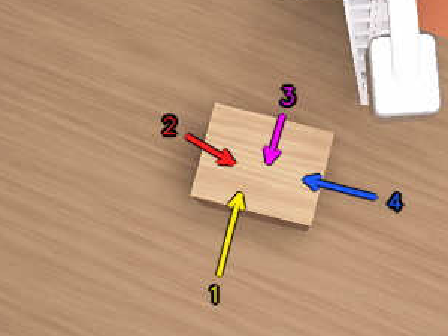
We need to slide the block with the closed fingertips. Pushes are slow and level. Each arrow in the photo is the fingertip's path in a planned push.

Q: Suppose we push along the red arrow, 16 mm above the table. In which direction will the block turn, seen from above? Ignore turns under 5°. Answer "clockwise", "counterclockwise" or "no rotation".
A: no rotation
